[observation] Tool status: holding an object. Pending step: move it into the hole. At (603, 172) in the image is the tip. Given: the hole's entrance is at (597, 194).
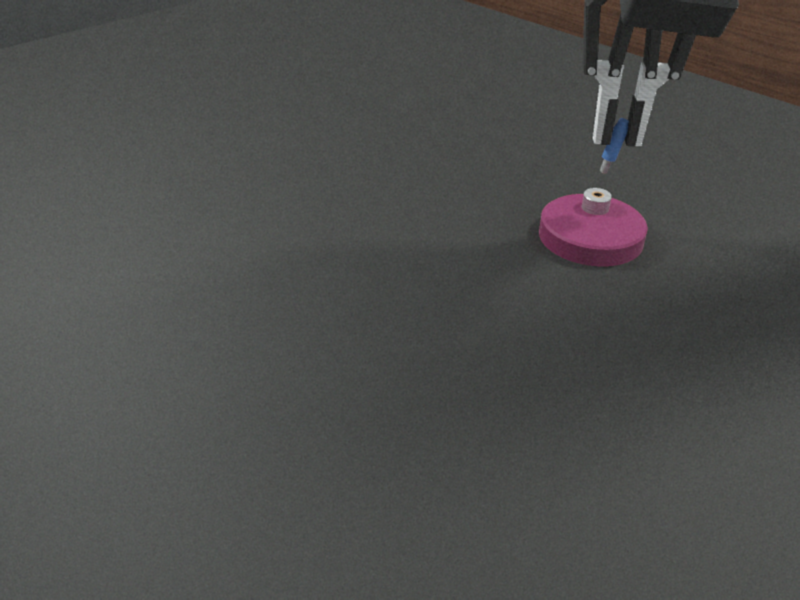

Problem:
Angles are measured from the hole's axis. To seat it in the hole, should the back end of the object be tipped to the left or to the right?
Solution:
left
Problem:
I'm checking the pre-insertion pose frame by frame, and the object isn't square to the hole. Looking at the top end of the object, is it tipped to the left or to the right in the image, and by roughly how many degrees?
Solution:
To the right, about 10.1°
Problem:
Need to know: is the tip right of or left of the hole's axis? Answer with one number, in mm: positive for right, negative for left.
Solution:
+1
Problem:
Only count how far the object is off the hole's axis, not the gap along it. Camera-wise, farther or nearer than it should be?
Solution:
Nearer
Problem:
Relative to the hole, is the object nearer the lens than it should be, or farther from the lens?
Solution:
Nearer
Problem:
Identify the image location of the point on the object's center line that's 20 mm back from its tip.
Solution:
(613, 146)
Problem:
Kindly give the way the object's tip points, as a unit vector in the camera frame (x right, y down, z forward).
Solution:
[-0.20, 0.78, 0.60]
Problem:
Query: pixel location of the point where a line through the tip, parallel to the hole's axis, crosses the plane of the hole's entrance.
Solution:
(598, 197)
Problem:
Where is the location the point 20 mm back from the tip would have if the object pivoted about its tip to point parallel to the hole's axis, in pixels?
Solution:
(608, 145)
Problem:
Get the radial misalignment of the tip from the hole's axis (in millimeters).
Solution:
5
